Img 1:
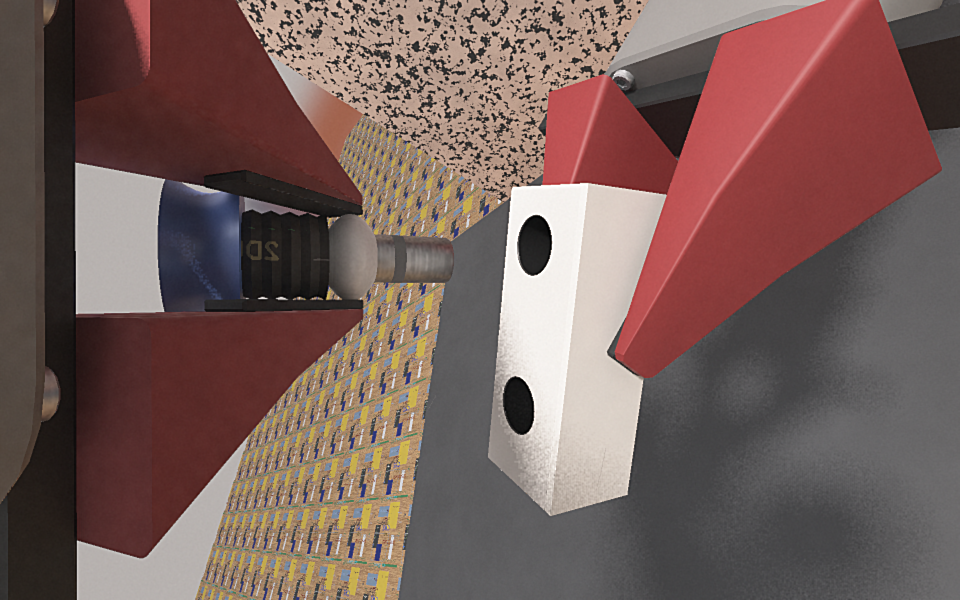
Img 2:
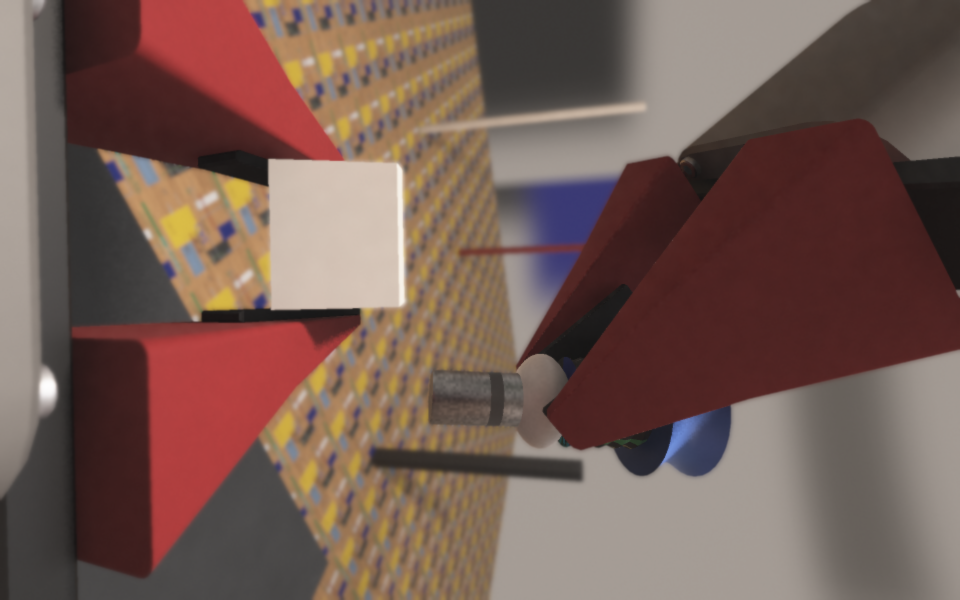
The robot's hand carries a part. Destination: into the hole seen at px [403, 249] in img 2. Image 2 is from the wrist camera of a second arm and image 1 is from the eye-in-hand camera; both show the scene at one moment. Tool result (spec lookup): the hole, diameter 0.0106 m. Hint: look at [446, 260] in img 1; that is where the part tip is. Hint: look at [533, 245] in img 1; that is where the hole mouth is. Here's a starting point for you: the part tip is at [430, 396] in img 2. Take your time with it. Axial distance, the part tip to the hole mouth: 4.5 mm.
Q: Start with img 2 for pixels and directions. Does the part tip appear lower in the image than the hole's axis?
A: Yes
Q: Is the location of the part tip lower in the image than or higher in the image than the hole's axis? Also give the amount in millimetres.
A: 26.7 mm lower
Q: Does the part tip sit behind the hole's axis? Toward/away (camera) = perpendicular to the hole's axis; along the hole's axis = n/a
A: Yes
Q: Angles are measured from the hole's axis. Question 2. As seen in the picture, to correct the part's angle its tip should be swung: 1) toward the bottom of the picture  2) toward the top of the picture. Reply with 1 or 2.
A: 1
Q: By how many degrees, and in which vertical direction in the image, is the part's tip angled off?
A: 5.0° up
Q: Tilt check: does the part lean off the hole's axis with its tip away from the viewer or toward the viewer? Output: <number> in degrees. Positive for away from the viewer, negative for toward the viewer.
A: -1.4
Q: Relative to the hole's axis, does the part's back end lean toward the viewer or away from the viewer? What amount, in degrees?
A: 1.4° away
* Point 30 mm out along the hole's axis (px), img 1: [369, 235]
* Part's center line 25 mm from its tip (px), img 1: [332, 257]
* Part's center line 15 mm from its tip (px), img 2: [507, 399]
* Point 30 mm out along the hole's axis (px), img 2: [568, 249]
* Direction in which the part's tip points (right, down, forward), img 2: [-0.98, -0.07, -0.18]
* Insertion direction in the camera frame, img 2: [-0.99, 0.02, -0.16]
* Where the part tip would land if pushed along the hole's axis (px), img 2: [406, 397]
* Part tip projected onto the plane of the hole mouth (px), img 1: [464, 261]
